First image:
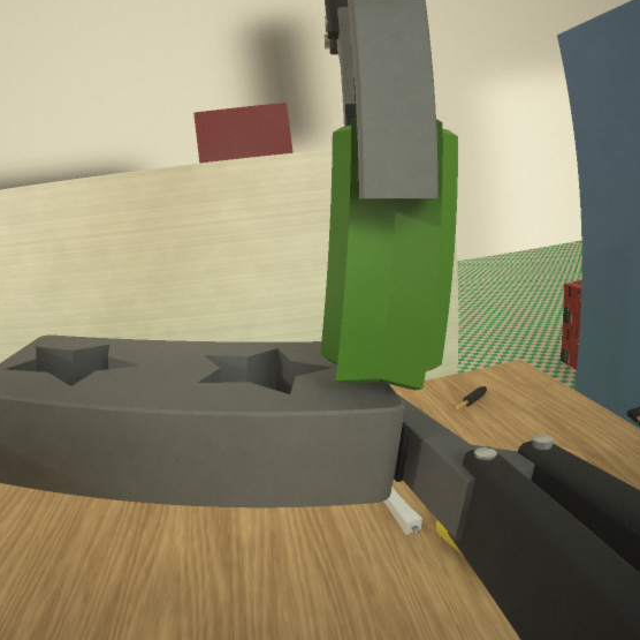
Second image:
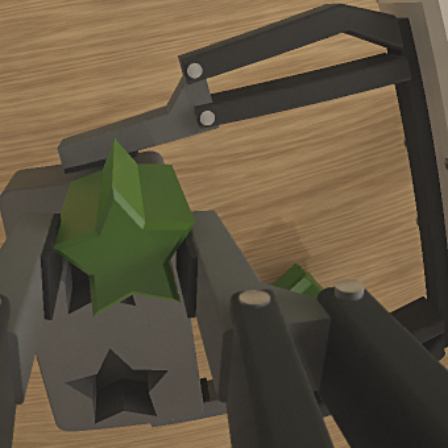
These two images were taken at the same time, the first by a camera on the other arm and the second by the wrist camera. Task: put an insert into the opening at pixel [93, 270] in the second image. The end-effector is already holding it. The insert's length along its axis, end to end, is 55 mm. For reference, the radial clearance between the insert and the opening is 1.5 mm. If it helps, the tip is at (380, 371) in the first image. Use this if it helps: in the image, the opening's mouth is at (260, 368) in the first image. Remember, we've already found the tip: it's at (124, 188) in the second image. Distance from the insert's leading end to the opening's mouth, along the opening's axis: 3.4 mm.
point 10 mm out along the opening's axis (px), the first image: (261, 330)
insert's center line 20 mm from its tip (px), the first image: (389, 284)
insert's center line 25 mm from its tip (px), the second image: (124, 214)
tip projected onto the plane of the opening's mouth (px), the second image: (123, 184)
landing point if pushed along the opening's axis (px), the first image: (378, 385)
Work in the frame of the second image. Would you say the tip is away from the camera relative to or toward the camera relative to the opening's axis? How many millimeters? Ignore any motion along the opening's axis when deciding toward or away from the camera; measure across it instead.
29.0 mm toward
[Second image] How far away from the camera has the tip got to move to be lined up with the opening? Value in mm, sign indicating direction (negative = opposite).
29.0
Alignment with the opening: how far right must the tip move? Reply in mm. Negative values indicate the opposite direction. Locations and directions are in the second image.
-8.1
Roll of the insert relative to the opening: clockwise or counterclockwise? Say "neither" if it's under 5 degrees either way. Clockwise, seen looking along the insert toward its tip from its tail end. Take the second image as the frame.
neither
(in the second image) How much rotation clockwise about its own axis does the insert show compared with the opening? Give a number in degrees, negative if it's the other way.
-1
